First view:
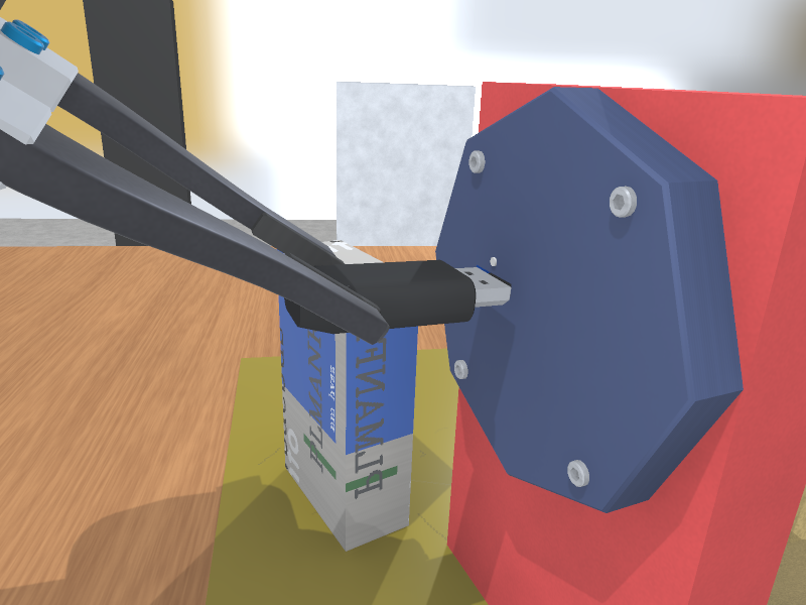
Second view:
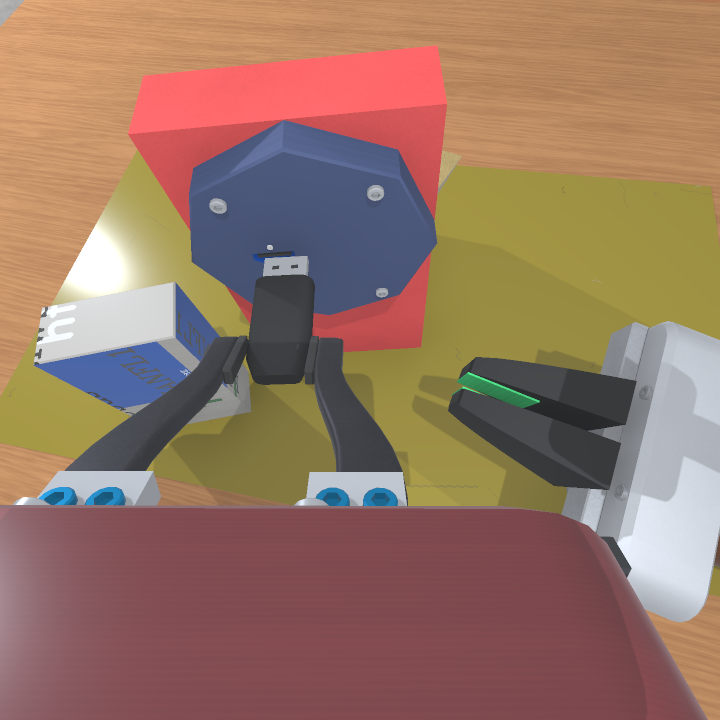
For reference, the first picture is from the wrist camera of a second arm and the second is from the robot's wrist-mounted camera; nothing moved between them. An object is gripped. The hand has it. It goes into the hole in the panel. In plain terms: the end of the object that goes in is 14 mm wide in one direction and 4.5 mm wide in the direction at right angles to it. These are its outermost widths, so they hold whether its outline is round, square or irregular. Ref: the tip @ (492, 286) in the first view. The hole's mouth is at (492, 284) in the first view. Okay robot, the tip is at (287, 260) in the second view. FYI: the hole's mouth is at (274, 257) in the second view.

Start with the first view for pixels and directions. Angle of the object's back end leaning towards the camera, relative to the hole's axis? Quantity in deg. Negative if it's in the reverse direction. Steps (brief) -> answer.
If it were straight, the object would be seen about 59° from end-on
It's seen about 59° from end-on
Its back end leans 59 - 59 = 0°
Answer: 0

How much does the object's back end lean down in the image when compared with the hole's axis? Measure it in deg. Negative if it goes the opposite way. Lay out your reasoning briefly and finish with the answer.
Tip at (492, 286)
20 mm back along its center line: (405, 292)
If it were straight, that would be at (406, 297)
The difference has a component of 4.4 px up in the image
At about 5.05 px/mm, that's 4.4 / 5.05 = 0.9 mm
Its back end leans asin(0.9 / 20) = 3° that way, so its tip points down in the image
Answer: -3

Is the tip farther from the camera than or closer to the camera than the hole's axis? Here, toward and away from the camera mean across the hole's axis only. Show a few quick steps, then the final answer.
The first view: tip at (492, 286), hole at (492, 284)
The second view: tip at (287, 260), hole at (274, 257)
Let g be the gap along the axis, d the offset away from the first view's camera, and s the offset downward in the first view
s ≈ 0.5 mm
In the first view it looks -0.1 mm out along the axis: 0.85 g + 0.52 d = -0.1
In the second view it looks 4.4 mm across the axis (right is positive): -0.78 d + 0.63 s = 4.4
Solving: g = 3.1 mm, d = -5.2 mm
Answer: closer
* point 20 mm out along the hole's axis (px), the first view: (409, 294)
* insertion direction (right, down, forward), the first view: [0.91, -0.11, 0.39]
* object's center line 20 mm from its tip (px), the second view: (283, 312)
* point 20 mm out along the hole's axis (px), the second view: (271, 308)
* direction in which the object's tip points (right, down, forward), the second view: [0.00, -0.90, 0.44]
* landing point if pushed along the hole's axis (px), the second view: (288, 253)
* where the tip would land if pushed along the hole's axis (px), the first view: (505, 285)

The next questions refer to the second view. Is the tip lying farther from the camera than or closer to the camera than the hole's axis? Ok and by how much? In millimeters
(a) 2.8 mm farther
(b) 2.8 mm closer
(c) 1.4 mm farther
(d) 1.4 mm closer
b
